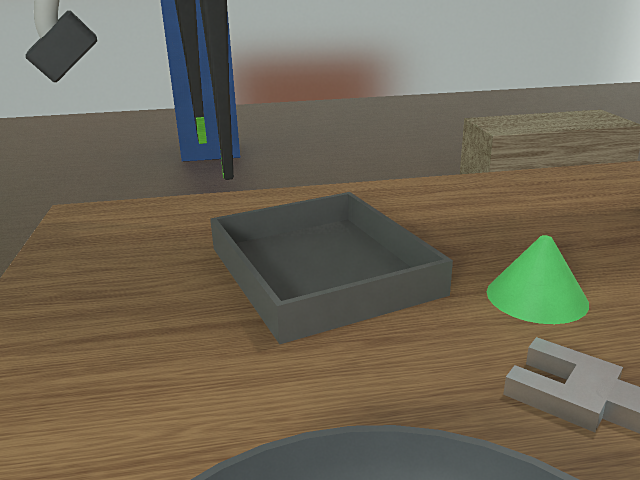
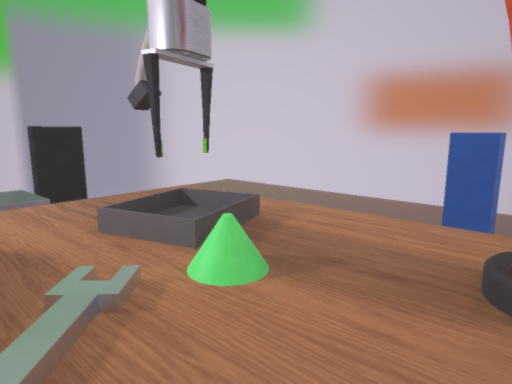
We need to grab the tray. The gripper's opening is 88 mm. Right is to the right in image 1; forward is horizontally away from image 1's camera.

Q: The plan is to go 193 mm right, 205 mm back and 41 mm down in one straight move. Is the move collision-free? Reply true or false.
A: true
